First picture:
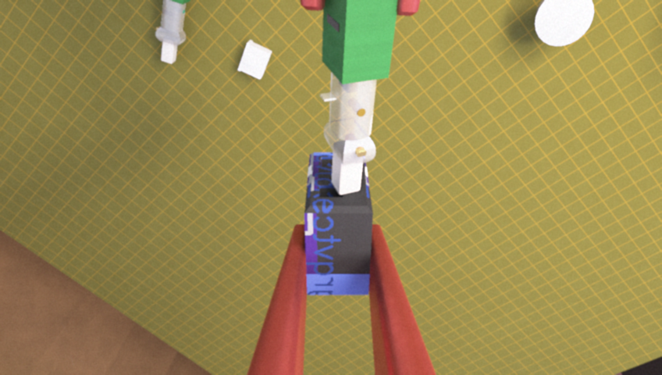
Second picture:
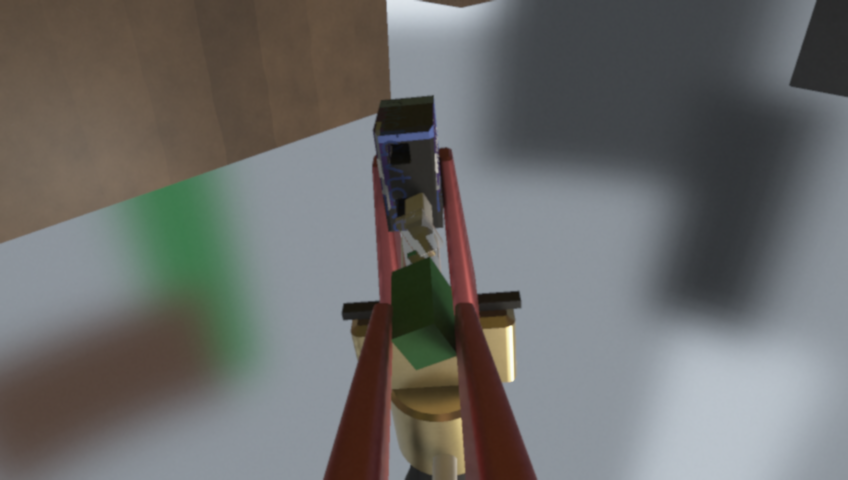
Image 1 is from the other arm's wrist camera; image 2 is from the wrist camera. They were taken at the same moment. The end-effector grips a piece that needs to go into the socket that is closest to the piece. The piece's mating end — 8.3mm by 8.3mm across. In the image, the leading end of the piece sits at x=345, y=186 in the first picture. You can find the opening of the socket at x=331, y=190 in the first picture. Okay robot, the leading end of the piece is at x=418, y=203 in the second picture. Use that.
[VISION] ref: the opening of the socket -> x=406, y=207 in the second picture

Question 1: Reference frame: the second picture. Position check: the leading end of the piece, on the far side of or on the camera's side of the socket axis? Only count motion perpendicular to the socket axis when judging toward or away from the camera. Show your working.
The second picture: tip at x=418, y=203, socket at x=406, y=207
The first picture: tip at x=345, y=186, socket at x=331, y=190
Let g be the gap along the axis, d the offset away from the second picture's camera, and s the offset to the right in the second picture
s ≈ 4.8 mm
In the second picture it looks -2.4 mm out along the axis: 0.47 g + 0.88 d - 0.02 s = -2.4
In the first picture it looks 1.7 mm out along the axis: 0.86 g - 0.5 d - 0.09 s = 1.7
Solving: g = 0.7 mm, d = -3.0 mm
So: camera's side
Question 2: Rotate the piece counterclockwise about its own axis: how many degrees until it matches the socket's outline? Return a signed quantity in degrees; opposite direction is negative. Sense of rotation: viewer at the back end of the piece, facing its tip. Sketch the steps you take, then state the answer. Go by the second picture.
Across its tip, its midline runs from x=409, y=206 to x=426, y=199
Matched to the socket, that would run from x=408, y=204 to x=427, y=202
So it's rolled about 21° counterclockwise
So: -21
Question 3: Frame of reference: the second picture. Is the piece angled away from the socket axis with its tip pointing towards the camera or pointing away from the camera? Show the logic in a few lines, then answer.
If it were straight, the piece would be seen about 28° from end-on
It's seen about 36° from end-on
Its back end leans 36 - 28 = 8° away from the camera, so its tip points towards the camera
So: towards
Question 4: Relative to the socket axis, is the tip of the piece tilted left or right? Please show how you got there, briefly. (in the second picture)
Tip at x=418, y=203
50 mm back along its center line: x=422, y=288
If it were straight, that would be at x=414, y=272
The difference has a component of 9.7 px right
At about 2.96 px/mm, that's 9.7 / 2.96 = 3.3 mm
Its back end leans asin(3.3 / 50) = 4° that way, so its tip points left
So: left
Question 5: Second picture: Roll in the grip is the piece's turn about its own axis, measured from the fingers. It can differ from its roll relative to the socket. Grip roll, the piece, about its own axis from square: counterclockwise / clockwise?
counterclockwise
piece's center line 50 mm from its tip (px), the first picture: x=355, y=55
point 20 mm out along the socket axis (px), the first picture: x=331, y=140
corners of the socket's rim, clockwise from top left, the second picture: x=394, y=199, x=415, y=197, x=417, y=216, x=397, y=217
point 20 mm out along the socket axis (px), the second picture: x=403, y=232
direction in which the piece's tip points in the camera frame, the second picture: [-0.03, -0.64, 0.77]
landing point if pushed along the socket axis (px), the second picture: x=418, y=202
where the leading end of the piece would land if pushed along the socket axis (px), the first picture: x=345, y=187
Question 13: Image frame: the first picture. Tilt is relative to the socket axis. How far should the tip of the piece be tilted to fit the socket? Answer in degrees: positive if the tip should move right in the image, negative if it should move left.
+2°
